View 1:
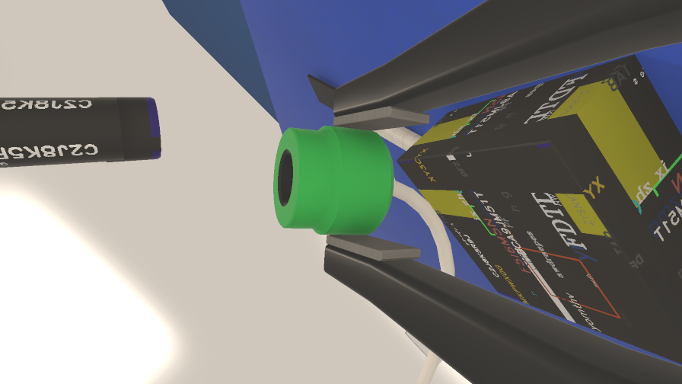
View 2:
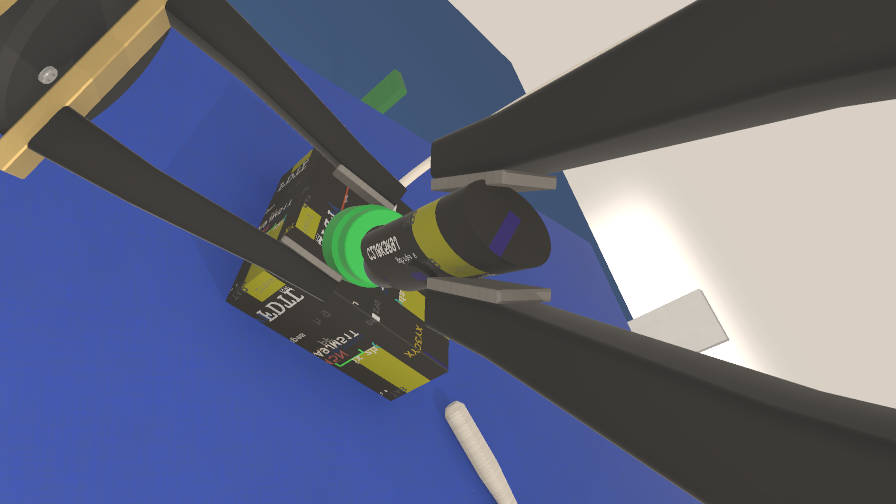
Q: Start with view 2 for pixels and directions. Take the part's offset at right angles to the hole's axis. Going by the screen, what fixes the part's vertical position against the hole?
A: Bring it higher

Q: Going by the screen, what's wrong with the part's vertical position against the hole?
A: It's low

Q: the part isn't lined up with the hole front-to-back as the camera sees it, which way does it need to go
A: back, away from the camera

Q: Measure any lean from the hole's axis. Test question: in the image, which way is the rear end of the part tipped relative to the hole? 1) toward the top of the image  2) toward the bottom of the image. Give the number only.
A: 1

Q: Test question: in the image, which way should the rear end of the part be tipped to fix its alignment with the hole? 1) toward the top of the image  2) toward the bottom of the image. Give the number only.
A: 2

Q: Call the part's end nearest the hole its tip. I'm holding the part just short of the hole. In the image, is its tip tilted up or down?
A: Down
